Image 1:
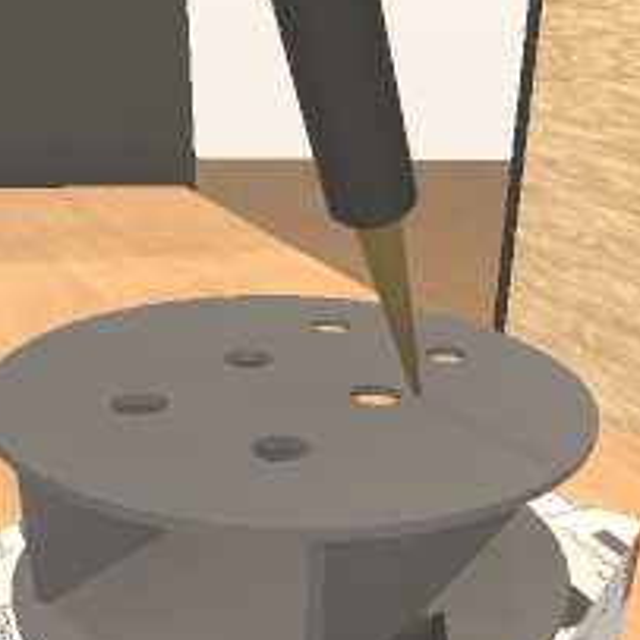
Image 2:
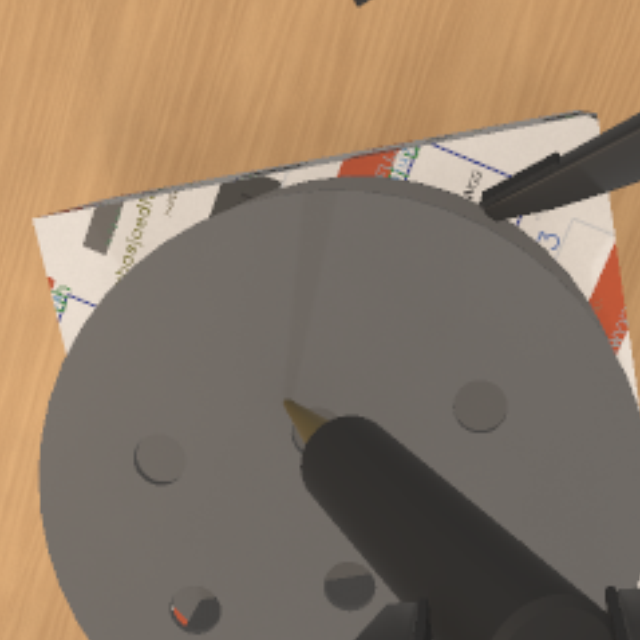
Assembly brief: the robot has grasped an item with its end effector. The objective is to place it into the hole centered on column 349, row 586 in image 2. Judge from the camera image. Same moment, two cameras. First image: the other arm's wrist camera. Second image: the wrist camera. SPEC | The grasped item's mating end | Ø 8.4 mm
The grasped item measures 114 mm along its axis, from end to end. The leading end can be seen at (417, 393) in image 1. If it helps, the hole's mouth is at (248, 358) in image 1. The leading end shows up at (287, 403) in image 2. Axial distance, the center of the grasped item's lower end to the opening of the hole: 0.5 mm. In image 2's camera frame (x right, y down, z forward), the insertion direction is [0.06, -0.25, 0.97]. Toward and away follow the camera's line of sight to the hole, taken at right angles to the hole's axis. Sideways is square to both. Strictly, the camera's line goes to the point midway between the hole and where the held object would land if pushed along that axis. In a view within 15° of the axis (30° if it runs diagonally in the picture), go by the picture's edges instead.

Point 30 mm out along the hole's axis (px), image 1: (245, 205)
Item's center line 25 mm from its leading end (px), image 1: (391, 281)
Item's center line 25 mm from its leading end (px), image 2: (323, 438)
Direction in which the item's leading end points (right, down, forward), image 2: [-0.32, -0.24, 0.92]
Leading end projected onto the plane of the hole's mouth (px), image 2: (288, 402)
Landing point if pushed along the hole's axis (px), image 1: (417, 395)

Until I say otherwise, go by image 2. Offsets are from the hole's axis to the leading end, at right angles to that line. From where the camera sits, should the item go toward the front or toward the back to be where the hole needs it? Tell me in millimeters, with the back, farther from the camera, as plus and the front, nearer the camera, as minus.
+28 mm

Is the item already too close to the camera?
Yes

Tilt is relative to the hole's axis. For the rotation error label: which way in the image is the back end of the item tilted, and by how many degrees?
Right, 20°

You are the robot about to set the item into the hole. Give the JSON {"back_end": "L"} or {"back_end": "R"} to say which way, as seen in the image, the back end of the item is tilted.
{"back_end": "R"}
